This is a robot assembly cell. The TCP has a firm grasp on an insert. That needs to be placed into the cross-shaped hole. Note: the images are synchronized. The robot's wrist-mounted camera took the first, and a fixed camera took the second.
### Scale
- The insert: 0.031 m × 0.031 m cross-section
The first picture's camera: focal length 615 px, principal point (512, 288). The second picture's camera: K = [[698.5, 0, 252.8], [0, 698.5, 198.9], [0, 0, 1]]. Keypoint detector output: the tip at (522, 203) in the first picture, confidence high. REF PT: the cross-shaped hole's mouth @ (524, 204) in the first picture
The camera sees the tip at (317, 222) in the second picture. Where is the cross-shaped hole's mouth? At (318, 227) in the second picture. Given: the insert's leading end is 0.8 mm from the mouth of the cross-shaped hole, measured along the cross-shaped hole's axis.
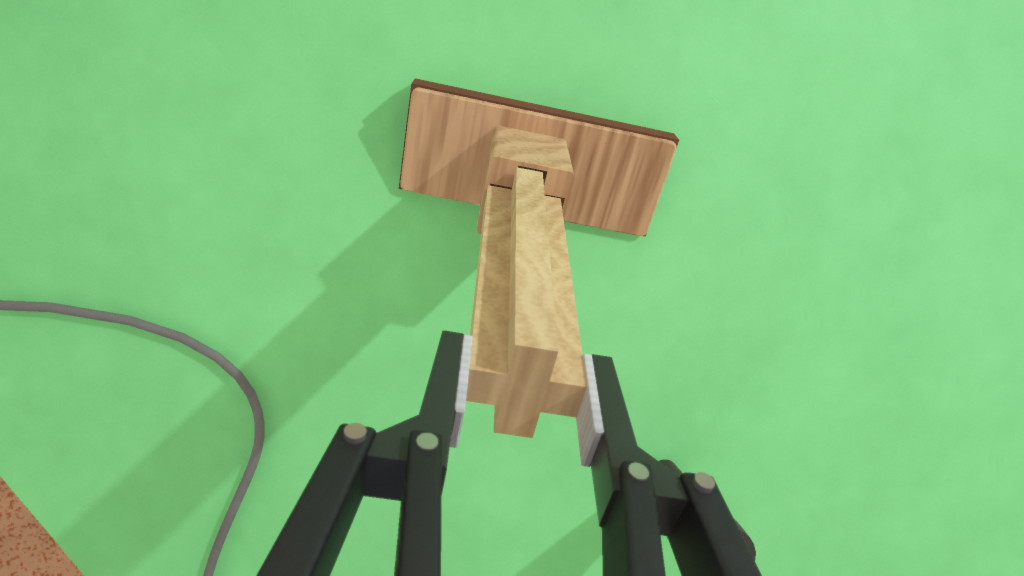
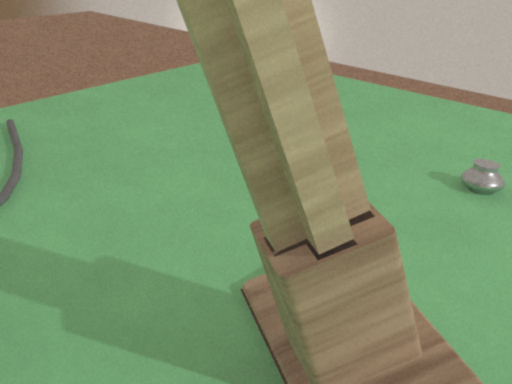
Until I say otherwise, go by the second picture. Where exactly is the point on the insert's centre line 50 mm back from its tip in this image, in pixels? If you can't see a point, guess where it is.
(267, 72)

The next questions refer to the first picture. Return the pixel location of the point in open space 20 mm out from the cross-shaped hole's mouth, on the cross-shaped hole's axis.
(525, 223)

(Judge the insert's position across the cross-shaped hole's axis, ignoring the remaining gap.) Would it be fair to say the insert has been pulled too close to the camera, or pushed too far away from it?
pulled

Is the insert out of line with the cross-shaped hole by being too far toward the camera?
Yes

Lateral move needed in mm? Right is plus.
1.1 mm

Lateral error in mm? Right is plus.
-1.1 mm

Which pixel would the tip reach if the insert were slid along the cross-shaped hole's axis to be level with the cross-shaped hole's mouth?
(522, 203)

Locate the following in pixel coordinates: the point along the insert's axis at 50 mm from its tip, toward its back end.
(522, 262)

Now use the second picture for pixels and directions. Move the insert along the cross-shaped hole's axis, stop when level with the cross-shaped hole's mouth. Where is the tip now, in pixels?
(317, 225)

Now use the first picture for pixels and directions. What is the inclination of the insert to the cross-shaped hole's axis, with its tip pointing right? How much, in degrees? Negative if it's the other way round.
0

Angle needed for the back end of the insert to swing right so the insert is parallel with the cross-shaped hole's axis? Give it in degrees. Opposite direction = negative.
0

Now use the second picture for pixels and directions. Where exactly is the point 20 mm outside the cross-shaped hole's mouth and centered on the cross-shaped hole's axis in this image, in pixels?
(302, 170)

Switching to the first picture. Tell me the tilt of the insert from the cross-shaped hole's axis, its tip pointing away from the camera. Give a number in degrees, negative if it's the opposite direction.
-2

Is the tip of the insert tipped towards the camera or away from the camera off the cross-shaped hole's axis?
Towards
